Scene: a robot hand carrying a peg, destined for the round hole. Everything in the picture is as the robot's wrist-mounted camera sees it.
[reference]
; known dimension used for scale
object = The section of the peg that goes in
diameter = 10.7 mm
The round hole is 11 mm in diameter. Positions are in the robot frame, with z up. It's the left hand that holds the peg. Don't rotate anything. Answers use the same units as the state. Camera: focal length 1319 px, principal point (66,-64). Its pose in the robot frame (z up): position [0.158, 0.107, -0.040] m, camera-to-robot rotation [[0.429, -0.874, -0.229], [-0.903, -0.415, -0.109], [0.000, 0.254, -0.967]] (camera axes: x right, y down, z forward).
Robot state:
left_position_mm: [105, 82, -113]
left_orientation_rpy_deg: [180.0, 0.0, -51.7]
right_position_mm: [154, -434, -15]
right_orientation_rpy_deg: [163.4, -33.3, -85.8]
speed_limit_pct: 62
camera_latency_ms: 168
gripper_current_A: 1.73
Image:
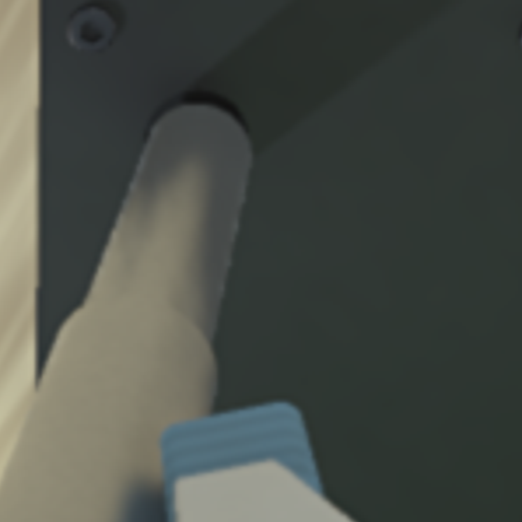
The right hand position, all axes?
[154, -434, -15]
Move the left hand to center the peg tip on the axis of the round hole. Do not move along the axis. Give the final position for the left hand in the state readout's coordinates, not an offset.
[105, 82, -113]
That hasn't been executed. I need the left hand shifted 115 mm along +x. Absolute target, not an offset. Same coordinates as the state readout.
[220, 82, -113]
